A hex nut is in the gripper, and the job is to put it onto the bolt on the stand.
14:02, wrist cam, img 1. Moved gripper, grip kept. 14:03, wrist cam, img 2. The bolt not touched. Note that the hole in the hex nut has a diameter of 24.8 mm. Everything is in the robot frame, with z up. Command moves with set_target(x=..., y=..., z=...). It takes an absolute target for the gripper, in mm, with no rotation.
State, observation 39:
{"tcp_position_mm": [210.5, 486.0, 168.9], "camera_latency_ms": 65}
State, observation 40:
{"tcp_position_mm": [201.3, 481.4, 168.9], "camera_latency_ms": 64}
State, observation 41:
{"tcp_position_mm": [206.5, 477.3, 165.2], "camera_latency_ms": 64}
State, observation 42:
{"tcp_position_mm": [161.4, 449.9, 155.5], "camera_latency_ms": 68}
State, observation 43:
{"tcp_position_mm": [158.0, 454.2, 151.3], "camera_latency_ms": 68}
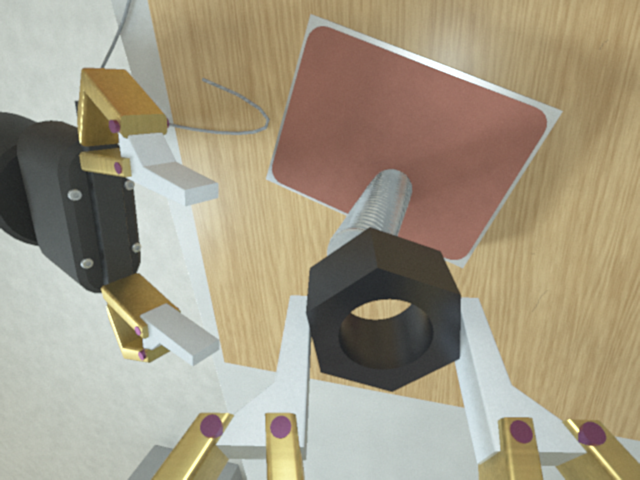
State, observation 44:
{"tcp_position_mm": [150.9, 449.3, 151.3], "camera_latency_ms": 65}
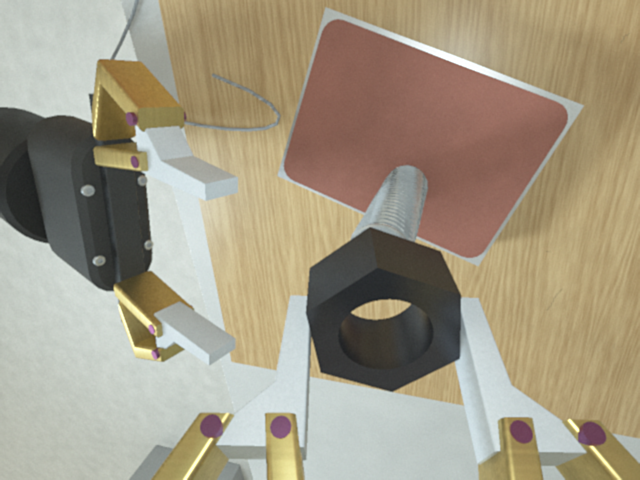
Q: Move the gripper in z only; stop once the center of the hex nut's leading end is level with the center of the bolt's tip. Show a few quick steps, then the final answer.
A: Now at [150.9, 449.3, 151.3]
Move by [0.0, 0.0, -23.1]
x: 150.9 + 0.0 = 150.9
y: 449.3 + 0.0 = 449.3
z: 151.3 - 23.1 = 128.2
So: set_target(x=150.9, y=449.3, z=128.2)

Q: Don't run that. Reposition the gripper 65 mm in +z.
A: set_target(x=150.9, y=449.3, z=216.3)
